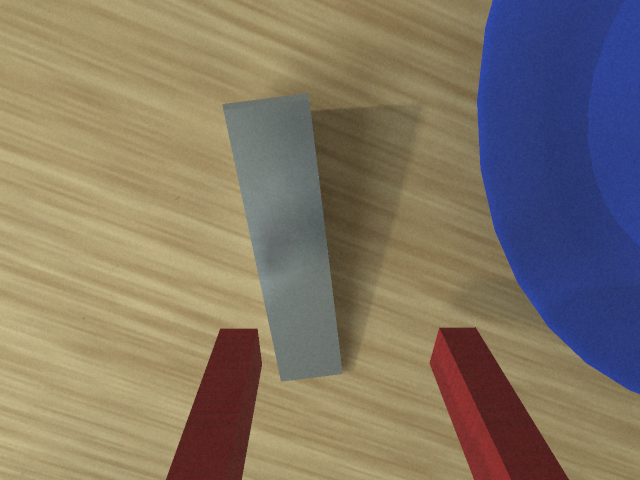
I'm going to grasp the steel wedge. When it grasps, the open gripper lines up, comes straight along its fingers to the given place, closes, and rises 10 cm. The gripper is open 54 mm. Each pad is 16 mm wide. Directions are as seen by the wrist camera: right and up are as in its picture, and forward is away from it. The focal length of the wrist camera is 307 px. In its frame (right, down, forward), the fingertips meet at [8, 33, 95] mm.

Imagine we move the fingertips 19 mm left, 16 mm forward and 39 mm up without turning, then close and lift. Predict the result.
The fingers miss it, and close on air.

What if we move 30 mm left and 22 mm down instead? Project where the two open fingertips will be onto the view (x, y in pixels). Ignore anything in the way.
[162, 416] and [337, 415]

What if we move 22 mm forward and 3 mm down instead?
[271, 334] and [412, 333]

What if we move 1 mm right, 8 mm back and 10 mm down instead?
[256, 393] and [447, 391]
